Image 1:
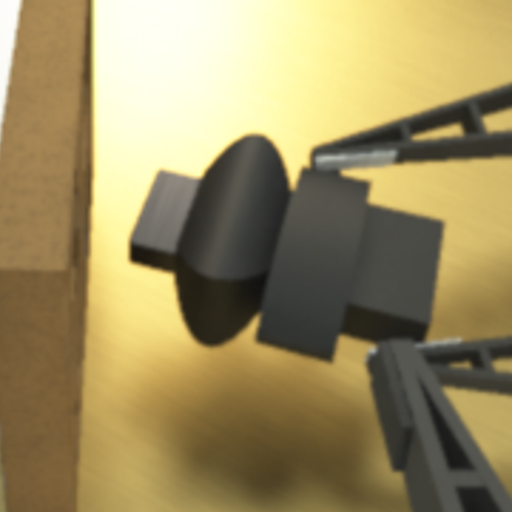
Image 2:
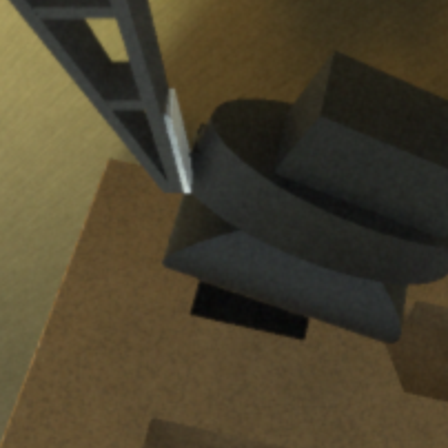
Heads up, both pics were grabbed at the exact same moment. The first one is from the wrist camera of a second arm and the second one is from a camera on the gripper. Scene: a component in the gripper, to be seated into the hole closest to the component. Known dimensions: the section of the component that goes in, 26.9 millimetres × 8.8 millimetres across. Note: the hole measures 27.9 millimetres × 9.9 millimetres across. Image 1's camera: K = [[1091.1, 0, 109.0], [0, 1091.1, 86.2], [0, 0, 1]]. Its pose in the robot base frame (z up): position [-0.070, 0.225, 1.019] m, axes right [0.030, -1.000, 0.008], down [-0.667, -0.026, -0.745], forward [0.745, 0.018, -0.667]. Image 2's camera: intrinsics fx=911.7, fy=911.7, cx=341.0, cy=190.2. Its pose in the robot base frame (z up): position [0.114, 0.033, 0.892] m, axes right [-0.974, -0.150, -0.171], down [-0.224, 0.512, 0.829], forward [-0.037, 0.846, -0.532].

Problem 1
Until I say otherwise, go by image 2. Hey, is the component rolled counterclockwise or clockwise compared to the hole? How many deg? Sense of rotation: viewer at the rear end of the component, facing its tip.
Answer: Counterclockwise, 1°
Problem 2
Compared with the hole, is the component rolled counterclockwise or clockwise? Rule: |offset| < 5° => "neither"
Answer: neither
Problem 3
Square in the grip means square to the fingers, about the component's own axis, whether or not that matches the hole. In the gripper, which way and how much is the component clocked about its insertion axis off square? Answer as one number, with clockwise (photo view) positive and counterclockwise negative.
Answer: 10°
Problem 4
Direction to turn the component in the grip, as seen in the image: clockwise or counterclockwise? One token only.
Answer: counterclockwise
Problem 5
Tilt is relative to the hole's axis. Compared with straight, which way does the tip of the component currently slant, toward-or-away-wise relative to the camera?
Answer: Away from the camera
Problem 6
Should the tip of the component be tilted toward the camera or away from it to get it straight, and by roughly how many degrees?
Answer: Toward the camera, 2°
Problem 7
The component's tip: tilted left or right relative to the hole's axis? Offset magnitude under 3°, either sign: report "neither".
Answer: Left
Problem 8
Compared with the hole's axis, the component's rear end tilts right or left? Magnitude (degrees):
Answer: Right, 17°
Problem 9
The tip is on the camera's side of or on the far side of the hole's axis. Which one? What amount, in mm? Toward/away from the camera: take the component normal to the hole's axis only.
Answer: 0 mm
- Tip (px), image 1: (142, 213)
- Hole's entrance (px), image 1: (88, 211)
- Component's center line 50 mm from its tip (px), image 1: (332, 261)
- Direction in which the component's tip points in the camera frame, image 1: [-0.95, -0.21, 0.24]
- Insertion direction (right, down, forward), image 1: [-1.00, -0.03, 0.02]
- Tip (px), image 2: (256, 282)
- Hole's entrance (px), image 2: (251, 309)
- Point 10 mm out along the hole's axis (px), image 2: (254, 291)
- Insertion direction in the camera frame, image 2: [-0.15, 0.51, 0.85]
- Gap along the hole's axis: 14 mm
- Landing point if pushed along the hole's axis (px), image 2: (252, 307)
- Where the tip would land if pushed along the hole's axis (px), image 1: (88, 212)
